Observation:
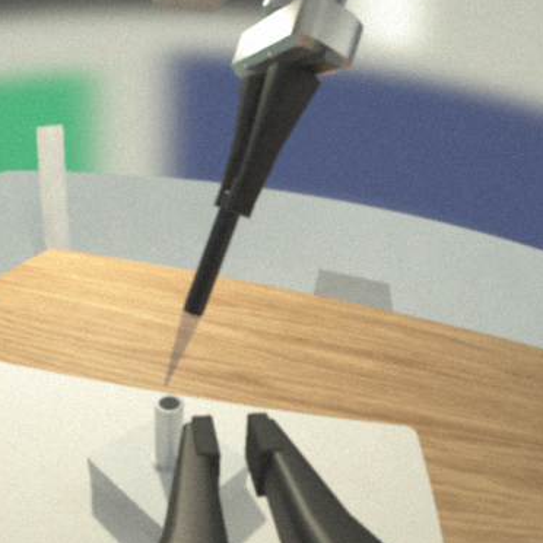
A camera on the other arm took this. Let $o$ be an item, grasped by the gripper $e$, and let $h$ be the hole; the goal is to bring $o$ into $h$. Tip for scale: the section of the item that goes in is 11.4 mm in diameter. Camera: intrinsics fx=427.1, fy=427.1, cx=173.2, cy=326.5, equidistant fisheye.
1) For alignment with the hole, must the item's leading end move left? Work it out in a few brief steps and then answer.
Tip at (165, 385), hole at (169, 403)
Gap along the axis ≈ 12.2 mm
Pushed straight in, it lands at (165, 400)
Its miss has a component of 4.0 px left
Scale that way ≈ 1.59 px/mm
Offset = 4.0 / 1.59 = 2.5 mm
Final answer: no

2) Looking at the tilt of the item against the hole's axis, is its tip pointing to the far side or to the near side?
near side

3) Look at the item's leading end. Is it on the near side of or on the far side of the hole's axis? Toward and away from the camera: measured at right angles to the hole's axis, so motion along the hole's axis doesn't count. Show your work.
Tip at (165, 385), hole at (169, 403)
Gap along the axis ≈ 12.2 mm
Pushed straight in, it lands at (165, 400)
Its miss has a component of 2.5 px to the far side
Scale that way ≈ 1.02 px/mm
Offset = 2.5 / 1.02 = 2.5 mm
Final answer: far side

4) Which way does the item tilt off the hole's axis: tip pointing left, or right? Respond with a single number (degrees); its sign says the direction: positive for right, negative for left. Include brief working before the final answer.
Tip at (165, 385)
50 mm back along its center line: (193, 311)
If it were straight, that would be at (166, 313)
The difference has a component of 27.1 px right
At about 1.77 px/mm, that's 27.1 / 1.77 = 15.3 mm
Its rear end leans asin(15.3 / 50) = 18° that way, so its tip points left
Final answer: -18
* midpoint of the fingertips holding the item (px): (231, 211)
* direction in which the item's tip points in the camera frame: [-0.32, 0.90, 0.30]
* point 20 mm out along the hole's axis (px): (169, 377)
